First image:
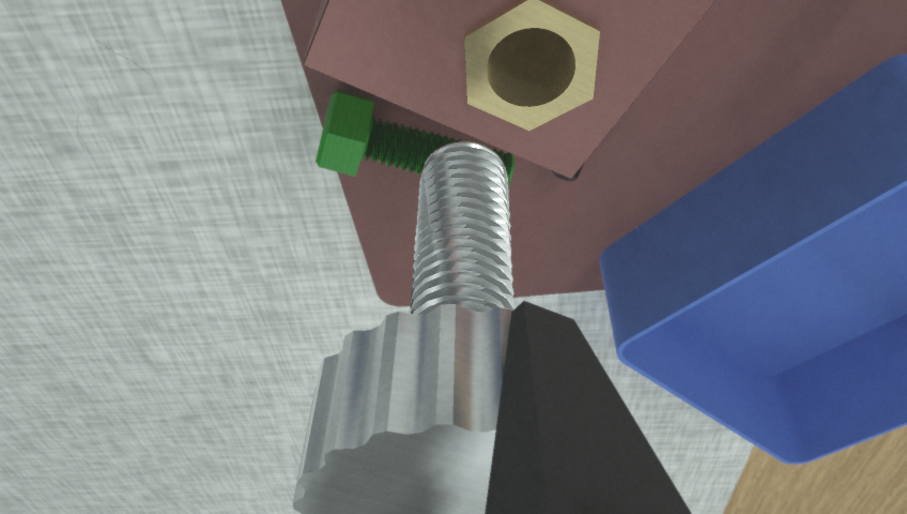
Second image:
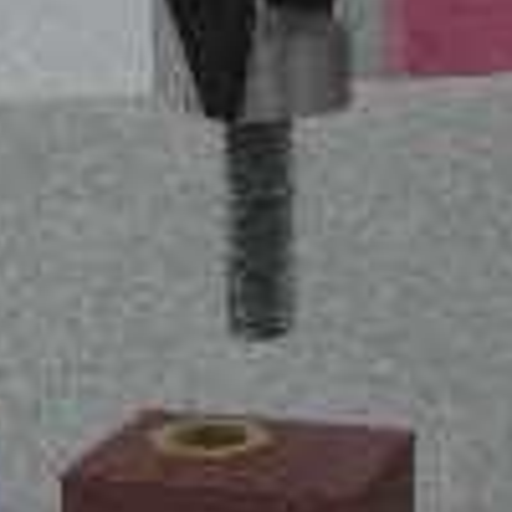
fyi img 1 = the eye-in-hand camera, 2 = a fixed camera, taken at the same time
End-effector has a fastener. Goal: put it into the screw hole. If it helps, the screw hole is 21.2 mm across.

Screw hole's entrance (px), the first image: (530, 69)
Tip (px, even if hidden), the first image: (464, 175)
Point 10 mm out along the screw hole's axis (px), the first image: (533, 92)
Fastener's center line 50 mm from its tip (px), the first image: (461, 347)
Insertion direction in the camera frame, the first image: [0.01, -0.72, 0.70]
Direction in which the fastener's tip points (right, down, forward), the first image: [0.02, -0.69, 0.72]
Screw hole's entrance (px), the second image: (210, 437)
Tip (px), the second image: (260, 332)
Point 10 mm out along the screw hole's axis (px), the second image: (208, 400)
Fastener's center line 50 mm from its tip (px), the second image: (258, 146)
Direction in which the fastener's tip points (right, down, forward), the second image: [-0.01, 0.93, 0.38]
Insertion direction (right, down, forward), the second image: [0.01, 0.94, 0.35]
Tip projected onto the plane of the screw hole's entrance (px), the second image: (263, 419)
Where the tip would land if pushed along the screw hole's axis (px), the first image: (464, 114)
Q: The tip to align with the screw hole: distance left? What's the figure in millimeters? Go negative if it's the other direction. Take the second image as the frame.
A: 14.2
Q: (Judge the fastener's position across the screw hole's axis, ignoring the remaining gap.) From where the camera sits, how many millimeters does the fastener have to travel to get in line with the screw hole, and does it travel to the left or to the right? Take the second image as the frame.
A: 14.2 mm, to the left
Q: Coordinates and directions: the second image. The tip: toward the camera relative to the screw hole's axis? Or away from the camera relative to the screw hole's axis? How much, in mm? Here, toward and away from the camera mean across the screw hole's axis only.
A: Away, 14.7 mm
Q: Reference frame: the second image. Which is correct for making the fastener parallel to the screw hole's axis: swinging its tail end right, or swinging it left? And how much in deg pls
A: Left, 0.9°
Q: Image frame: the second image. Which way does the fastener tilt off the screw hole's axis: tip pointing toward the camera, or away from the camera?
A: Away
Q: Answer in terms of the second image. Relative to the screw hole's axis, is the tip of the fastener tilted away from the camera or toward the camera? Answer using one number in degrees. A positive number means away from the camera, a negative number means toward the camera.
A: 1.9
